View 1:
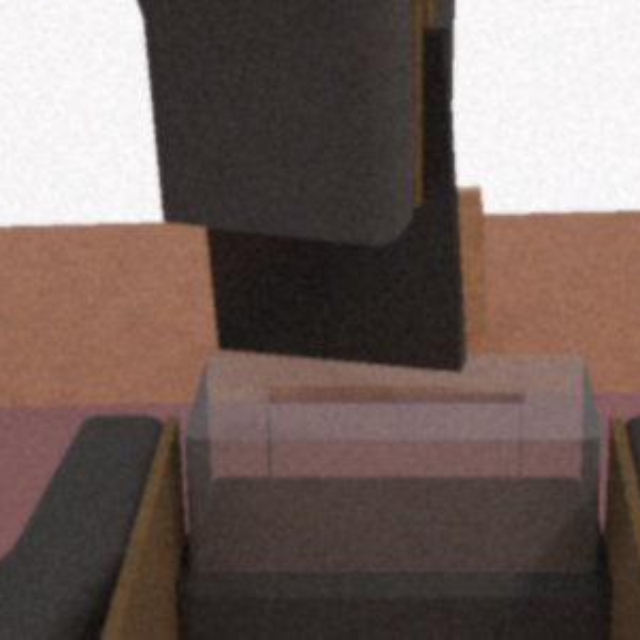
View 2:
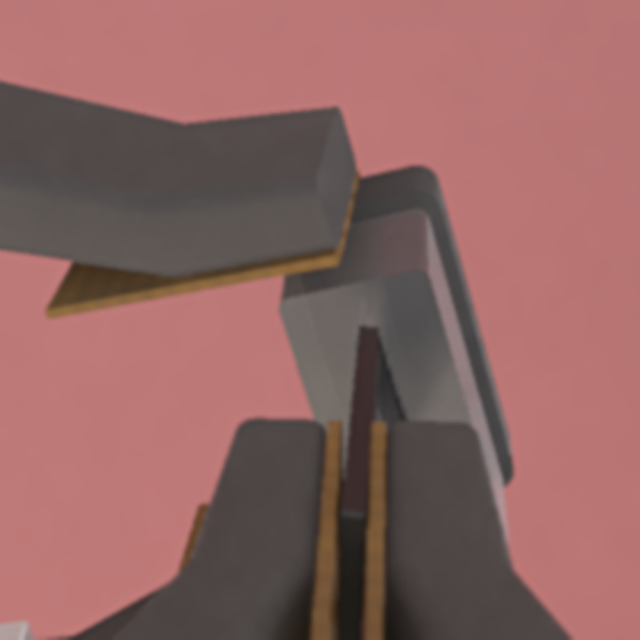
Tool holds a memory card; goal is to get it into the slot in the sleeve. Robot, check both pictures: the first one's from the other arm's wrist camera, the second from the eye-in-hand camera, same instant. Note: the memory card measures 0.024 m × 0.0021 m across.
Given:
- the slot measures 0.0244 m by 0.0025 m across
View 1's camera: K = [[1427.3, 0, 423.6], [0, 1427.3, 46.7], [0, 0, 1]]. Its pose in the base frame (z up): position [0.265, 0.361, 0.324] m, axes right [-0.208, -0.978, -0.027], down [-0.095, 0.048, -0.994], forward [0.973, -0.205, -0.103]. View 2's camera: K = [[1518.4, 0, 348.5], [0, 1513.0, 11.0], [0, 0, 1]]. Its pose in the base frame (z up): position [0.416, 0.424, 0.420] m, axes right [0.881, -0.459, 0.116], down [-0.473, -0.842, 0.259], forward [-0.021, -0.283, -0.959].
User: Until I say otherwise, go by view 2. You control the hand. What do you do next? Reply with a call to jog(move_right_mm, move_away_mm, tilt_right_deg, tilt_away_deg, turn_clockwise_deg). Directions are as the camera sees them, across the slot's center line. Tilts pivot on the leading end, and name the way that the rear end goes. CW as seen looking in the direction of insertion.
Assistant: jog(3.3, 4.2, 1, 3, -17)
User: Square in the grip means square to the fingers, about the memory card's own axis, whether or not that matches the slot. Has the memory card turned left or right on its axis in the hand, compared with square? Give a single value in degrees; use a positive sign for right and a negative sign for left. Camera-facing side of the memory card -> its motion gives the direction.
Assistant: 1
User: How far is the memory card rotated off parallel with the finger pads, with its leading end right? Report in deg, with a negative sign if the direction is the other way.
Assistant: 1
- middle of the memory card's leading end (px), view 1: x=340, y=357
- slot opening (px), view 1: x=394, y=394
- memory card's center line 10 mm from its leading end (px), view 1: x=332, y=258
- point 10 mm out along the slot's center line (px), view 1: x=393, y=298
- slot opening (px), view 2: x=397, y=437
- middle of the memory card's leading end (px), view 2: x=366, y=430
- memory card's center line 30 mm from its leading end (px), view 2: x=350, y=623
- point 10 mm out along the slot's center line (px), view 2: x=397, y=496
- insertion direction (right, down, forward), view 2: [0.03, -0.33, 0.94]
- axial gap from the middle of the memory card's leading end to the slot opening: 5.0 mm
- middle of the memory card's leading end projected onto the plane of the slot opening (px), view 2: x=367, y=402
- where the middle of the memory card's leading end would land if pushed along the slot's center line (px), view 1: x=341, y=405
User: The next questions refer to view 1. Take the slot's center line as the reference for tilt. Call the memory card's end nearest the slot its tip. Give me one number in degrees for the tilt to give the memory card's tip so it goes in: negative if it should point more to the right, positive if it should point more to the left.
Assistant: +3°
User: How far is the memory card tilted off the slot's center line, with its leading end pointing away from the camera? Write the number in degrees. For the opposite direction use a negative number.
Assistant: 0
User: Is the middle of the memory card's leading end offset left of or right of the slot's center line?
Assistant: left
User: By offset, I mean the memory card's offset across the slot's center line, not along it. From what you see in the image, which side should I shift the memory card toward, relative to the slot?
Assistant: The right
